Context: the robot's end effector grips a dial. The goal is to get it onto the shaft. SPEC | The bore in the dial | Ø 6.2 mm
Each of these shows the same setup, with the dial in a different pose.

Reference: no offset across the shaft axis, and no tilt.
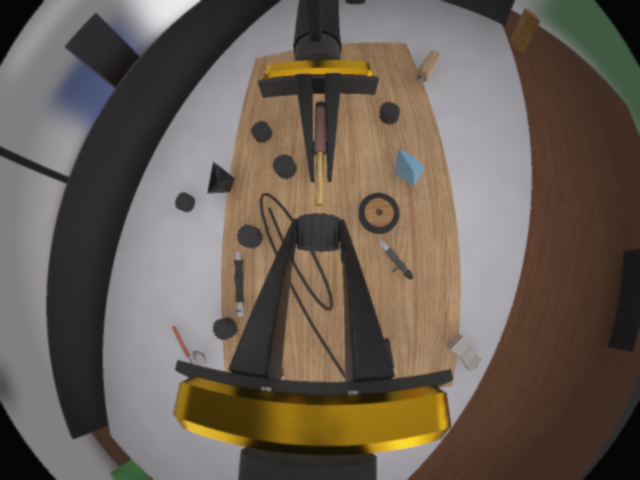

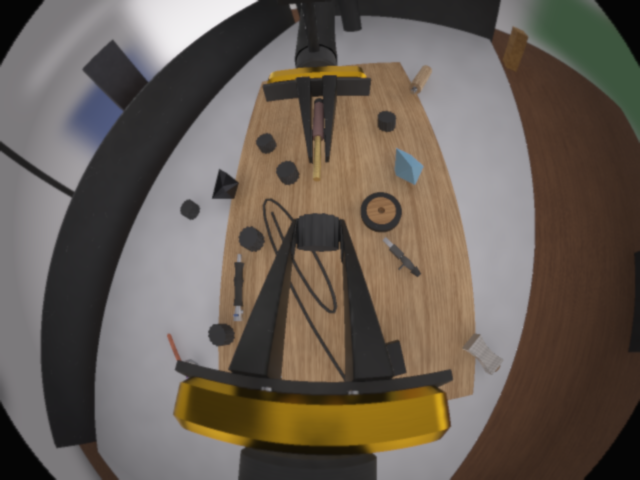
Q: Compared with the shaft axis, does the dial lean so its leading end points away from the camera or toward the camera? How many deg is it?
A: toward, 10 degrees

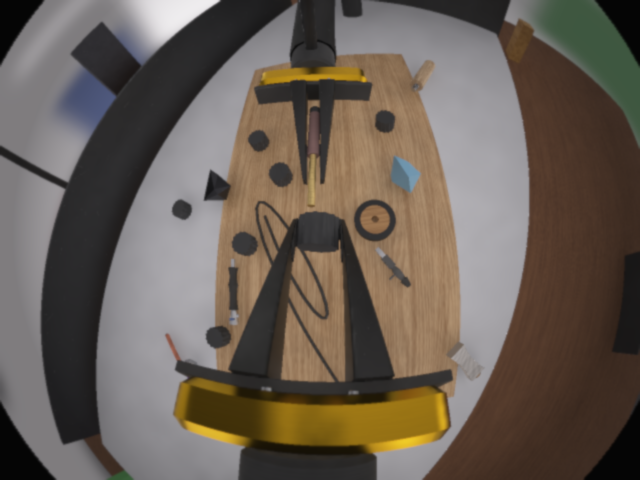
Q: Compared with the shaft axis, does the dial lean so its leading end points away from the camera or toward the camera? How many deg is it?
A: 0 degrees
